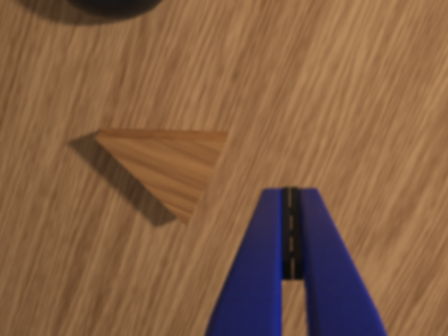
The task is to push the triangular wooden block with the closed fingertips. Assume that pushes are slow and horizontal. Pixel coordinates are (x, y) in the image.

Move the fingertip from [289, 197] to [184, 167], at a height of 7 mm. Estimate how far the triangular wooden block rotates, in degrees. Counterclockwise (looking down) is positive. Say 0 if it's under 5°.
0
